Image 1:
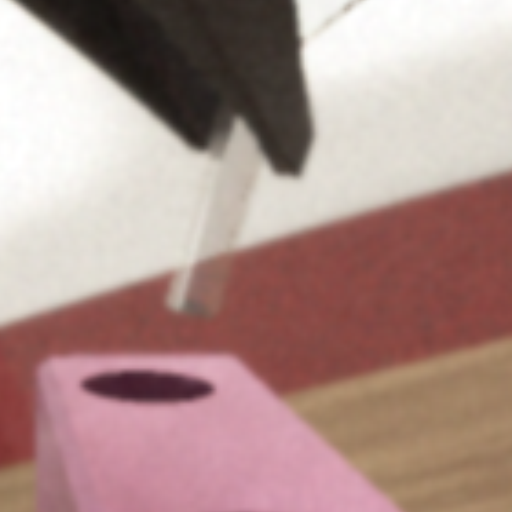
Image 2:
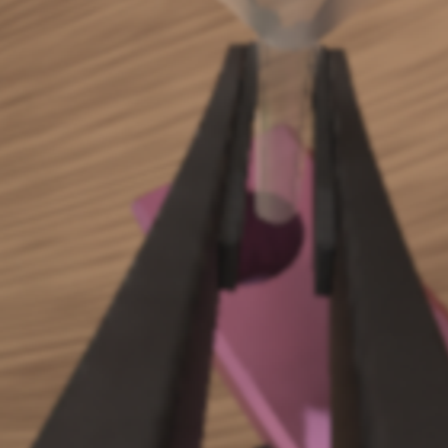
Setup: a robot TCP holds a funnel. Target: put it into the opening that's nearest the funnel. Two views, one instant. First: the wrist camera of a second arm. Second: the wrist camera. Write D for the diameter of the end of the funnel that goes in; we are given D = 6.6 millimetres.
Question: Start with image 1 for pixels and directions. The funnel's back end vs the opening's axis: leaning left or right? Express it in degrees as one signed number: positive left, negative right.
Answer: -12

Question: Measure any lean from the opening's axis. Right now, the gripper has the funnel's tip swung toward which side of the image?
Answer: Left

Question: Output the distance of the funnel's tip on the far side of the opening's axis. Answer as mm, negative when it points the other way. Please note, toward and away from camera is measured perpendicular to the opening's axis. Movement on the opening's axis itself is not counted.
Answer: -3.5

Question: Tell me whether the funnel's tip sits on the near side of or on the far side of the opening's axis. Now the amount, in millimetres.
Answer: near side, 3.5 mm

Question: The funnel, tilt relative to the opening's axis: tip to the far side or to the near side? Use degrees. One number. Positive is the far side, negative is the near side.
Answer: 0

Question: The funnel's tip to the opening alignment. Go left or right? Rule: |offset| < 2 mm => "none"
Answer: left

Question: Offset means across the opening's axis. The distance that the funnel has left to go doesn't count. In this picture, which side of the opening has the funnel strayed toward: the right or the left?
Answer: It has strayed toward the right.

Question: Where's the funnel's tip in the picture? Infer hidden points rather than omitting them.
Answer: (191, 310)

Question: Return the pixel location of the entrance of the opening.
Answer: (147, 385)

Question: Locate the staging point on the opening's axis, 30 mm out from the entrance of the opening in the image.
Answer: (160, 120)

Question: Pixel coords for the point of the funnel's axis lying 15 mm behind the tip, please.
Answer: (228, 177)

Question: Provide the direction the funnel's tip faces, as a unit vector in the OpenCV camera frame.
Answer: [-0.27, 0.93, 0.23]

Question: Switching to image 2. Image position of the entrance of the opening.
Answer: (247, 236)

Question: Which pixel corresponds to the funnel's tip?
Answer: (276, 205)

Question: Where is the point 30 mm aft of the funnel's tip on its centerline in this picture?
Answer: (290, 26)

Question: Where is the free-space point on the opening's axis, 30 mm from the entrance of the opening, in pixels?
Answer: (199, 94)

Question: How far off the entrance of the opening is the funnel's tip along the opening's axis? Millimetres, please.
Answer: 9.6 mm

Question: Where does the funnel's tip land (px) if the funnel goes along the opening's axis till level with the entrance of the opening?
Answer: (287, 245)

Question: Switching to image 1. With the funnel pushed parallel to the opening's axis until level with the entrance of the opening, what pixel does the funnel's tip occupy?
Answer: (187, 395)
